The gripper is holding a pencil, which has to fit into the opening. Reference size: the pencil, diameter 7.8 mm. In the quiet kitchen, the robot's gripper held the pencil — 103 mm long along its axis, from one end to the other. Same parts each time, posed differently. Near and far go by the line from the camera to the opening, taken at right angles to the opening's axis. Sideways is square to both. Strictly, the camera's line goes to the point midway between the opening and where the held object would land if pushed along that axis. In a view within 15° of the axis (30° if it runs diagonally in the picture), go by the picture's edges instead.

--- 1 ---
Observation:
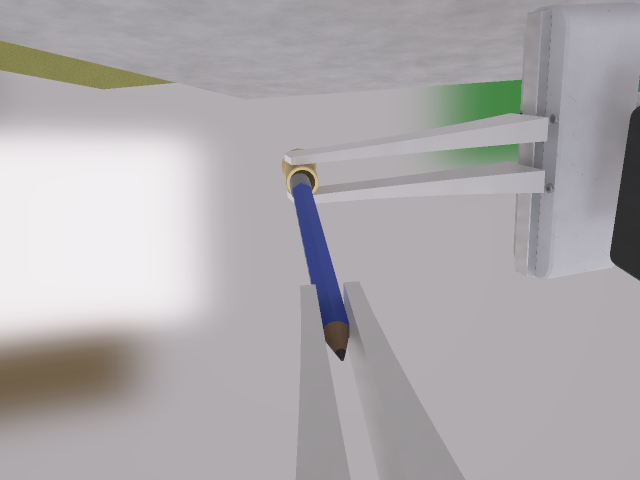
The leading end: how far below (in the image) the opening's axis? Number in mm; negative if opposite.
-6.5
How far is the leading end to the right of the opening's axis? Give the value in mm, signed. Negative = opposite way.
-2.4
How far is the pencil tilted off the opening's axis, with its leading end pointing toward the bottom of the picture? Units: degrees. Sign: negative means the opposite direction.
-10
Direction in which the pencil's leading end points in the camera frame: [-0.12, -0.47, 0.87]
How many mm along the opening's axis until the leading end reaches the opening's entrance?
Hard to tell when looking along the axis: roughly 16 to 42 mm. A side view would help.

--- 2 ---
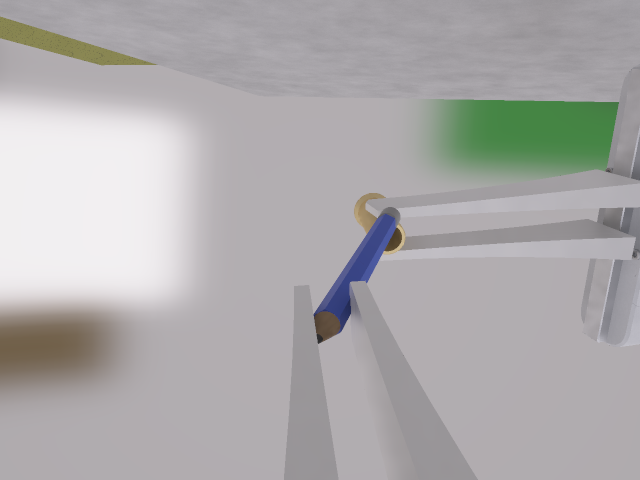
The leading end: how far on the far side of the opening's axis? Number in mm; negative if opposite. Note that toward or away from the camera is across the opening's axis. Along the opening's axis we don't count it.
-8.5
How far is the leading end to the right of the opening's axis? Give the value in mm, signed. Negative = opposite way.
5.4
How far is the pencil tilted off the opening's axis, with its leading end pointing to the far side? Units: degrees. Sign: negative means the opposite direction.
12
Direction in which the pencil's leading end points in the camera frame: [0.28, -0.31, 0.91]
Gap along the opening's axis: 2.9 mm

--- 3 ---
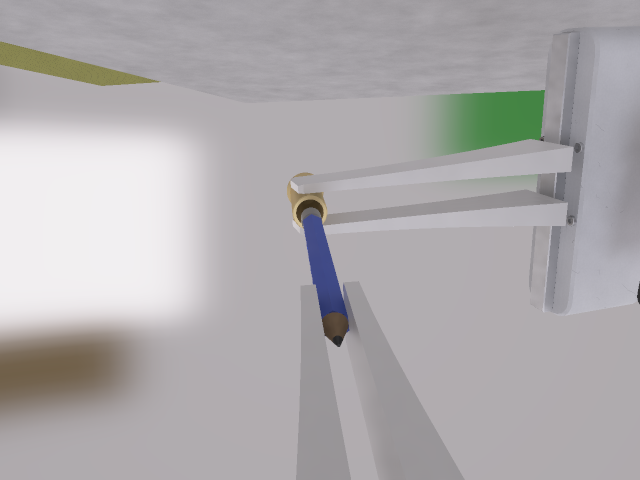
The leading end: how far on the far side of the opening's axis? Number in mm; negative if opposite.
0.0
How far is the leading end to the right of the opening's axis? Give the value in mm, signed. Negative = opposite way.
0.0
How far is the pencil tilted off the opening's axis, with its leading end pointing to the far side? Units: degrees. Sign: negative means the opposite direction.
0
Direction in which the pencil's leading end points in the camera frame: [-0.08, -0.31, 0.95]
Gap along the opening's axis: 5.4 mm
